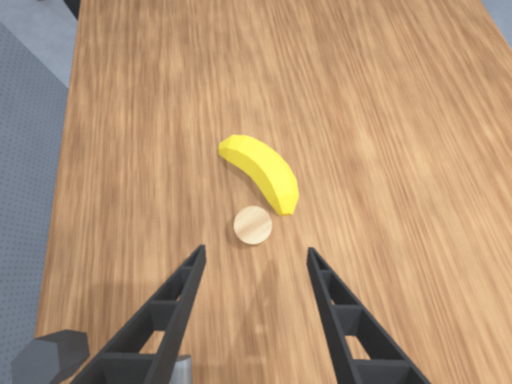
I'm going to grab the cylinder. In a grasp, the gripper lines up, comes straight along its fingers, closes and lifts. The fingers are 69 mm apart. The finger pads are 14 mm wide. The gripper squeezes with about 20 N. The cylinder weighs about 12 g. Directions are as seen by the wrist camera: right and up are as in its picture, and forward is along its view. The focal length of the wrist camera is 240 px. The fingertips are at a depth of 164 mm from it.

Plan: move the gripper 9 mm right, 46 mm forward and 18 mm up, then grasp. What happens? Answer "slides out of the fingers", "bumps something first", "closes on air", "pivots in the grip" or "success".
success
